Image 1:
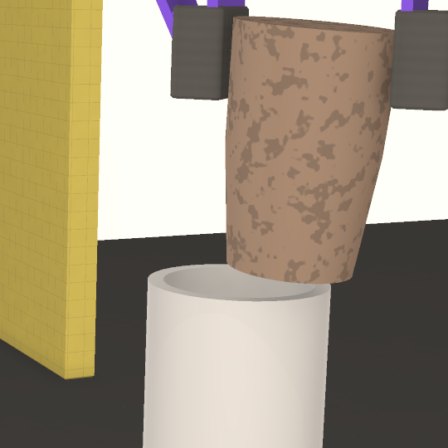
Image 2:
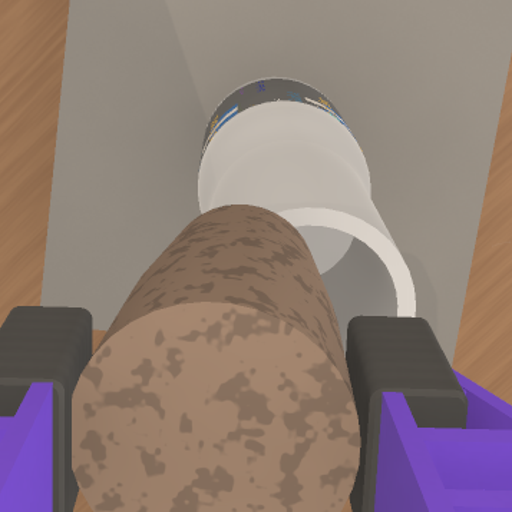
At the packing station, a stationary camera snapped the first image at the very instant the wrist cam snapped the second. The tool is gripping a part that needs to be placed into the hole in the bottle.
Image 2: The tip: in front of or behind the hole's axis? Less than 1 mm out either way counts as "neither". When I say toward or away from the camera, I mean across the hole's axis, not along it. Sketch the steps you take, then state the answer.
Image 2: tip at [240, 275], hole at [308, 310]
Image 1: tip at [289, 267], hole at [238, 281]
Let g be the gap along the axis, d the offset away from image 2's camera, and s the offset to the right in image 2
s ≈ -10.2 mm
In image 2 it looks -7.1 mm out along the axis: 0.44 g + 0.9 d + 0.08 s = -7.1
In image 1 it looks 3.0 mm out along the axis: 0.98 g + 0.2 d + 0.02 s = 3.0
Solving: g = 5.2 mm, d = -9.5 mm
Answer: In front

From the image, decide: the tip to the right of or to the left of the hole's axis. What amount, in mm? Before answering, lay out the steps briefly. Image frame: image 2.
Tip at [240, 275], hole at [308, 310]
Gap along the axis ≈ 5.3 mm
Pushed straight in, it lands at [240, 262]
Its miss has a component of 62.3 px to the left
Scale that way ≈ 6.09 px/mm
Offset = 62.3 / 6.09 = 10.2 mm
Answer: Left, 10.2 mm

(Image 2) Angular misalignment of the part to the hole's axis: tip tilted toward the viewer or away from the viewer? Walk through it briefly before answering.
If it were straight, the part would be seen about 23° from end-on
It's seen about 22° from end-on
Its tail end leans 23 - 22 = 1° toward the viewer, so its tip points away from the viewer
Answer: Away
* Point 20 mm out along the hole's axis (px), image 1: [242, 179]
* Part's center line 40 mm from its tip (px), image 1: [314, 51]
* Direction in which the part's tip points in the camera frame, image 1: [-0.08, 0.97, 0.22]
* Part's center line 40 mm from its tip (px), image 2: [216, 416]
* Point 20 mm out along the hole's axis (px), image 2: [321, 373]
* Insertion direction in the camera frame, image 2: [-0.01, -0.17, 0.99]
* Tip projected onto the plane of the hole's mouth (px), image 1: [287, 295]
